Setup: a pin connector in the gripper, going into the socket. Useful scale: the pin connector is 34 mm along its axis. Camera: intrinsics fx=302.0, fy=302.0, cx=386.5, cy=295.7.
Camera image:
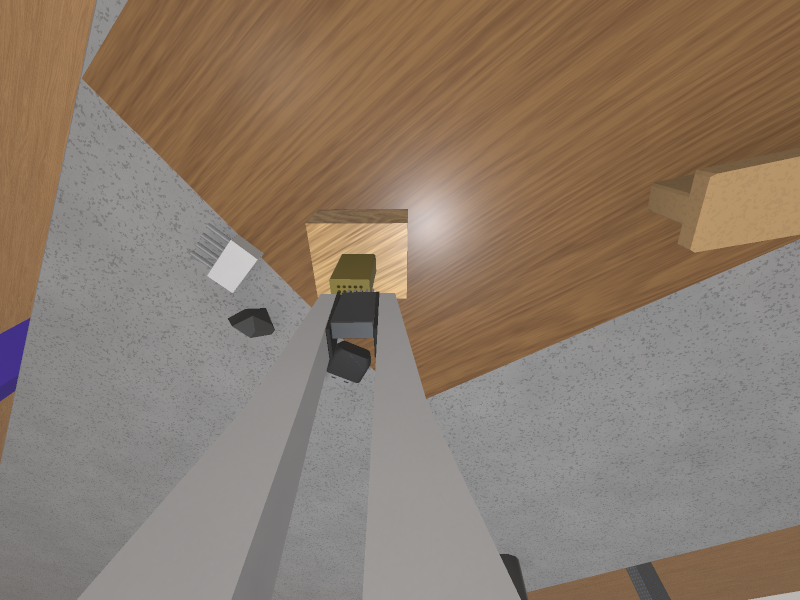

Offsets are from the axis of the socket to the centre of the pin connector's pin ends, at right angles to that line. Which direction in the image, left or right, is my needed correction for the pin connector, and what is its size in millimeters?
Left, 5.1 mm

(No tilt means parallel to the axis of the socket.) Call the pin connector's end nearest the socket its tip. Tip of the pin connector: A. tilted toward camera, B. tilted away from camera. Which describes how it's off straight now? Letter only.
B

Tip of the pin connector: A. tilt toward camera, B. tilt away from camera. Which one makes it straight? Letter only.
A

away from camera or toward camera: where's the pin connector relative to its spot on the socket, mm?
toward camera, 4.4 mm
